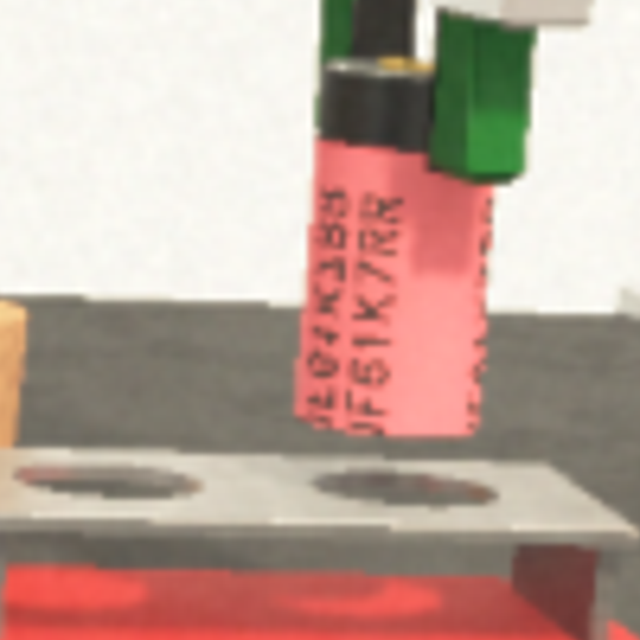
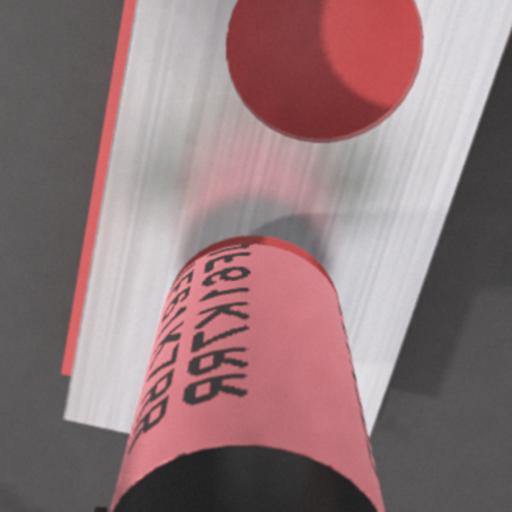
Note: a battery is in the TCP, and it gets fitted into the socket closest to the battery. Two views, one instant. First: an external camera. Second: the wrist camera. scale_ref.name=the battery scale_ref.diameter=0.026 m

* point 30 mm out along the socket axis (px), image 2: (248, 445)
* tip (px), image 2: (252, 325)
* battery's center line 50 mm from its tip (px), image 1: (412, 70)
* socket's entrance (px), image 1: (405, 488)
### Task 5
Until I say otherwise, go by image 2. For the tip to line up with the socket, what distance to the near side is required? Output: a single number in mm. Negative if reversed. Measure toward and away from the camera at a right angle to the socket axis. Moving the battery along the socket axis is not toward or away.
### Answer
-3.8
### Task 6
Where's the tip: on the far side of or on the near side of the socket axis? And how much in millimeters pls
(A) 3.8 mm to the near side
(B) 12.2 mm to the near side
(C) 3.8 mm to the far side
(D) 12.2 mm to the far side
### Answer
A
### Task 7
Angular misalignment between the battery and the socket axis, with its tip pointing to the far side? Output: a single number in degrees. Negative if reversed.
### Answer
-1
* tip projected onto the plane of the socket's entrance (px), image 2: (253, 293)
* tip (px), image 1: (386, 422)
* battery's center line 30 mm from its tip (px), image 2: (248, 481)
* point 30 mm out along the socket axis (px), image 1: (420, 281)
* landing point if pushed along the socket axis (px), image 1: (381, 489)
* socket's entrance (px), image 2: (253, 314)
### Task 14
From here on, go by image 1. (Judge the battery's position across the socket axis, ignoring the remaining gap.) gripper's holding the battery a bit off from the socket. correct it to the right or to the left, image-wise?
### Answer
to the right
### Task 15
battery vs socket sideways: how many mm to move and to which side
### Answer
3.4 mm, right
